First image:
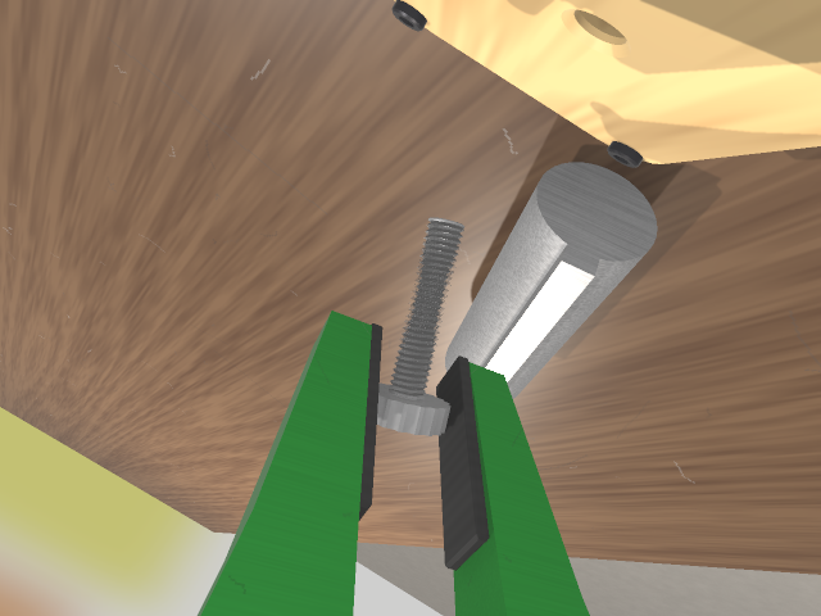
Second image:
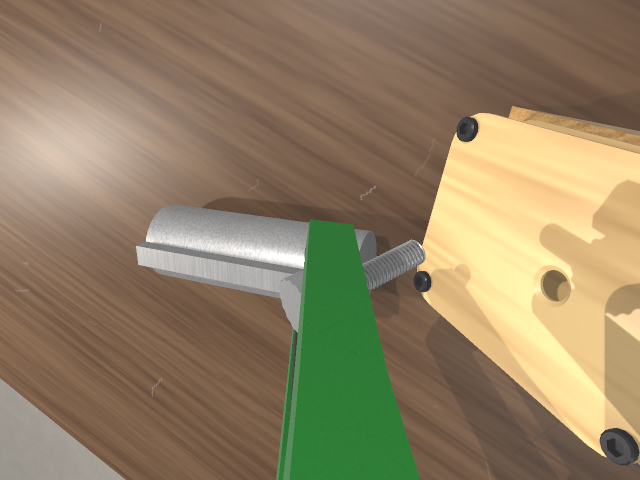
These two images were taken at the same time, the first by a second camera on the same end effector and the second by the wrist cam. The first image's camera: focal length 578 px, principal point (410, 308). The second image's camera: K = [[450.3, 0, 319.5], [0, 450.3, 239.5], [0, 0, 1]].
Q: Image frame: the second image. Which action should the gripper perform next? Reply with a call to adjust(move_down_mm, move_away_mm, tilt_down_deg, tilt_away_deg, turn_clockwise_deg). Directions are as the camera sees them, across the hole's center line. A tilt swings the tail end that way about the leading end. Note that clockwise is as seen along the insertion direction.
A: adjust(9.8, -11.0, -20, 0, 0)

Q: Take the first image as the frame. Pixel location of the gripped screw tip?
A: (446, 221)

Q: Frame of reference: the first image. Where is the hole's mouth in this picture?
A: (595, 34)

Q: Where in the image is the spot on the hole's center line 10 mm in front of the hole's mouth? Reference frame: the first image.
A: (549, 108)

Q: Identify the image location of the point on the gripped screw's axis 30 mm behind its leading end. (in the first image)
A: (402, 409)

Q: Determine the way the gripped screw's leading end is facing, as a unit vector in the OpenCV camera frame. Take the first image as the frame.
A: [0.23, -0.97, -0.02]

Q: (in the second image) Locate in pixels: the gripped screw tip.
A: (416, 251)

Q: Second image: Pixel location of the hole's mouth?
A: (551, 286)

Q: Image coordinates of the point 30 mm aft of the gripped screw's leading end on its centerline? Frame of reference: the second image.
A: (305, 308)

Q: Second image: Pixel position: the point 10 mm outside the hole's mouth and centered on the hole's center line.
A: (520, 288)

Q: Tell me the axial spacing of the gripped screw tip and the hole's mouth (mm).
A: 29.0 mm

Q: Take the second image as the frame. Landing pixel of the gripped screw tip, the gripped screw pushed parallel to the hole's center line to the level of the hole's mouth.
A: (508, 248)

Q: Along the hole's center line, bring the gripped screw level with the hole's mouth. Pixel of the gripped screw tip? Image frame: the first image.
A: (551, 50)
